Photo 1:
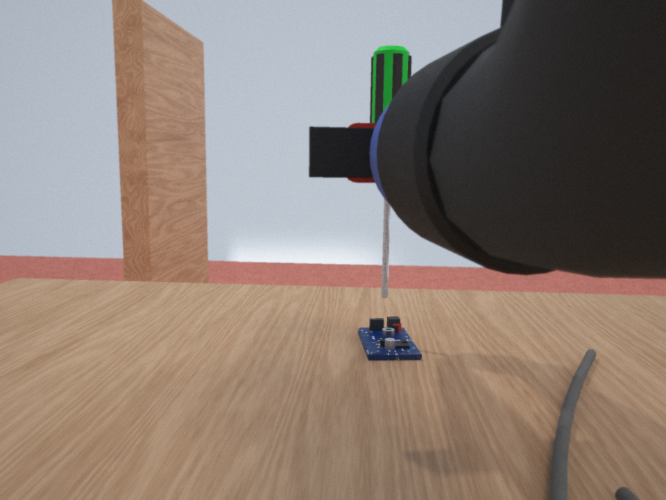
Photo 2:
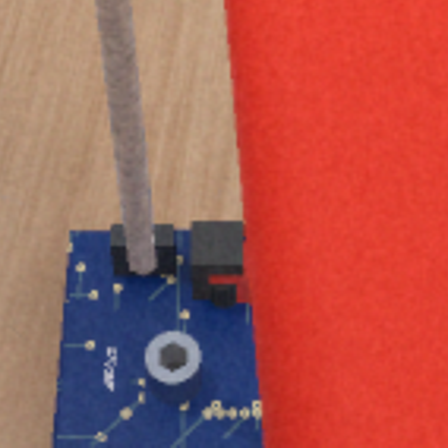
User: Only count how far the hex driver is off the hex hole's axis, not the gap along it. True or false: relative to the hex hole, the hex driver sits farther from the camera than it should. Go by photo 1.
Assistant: True

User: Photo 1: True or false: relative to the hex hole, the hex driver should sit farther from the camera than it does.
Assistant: False

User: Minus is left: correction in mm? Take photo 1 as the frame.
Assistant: 3.1 mm
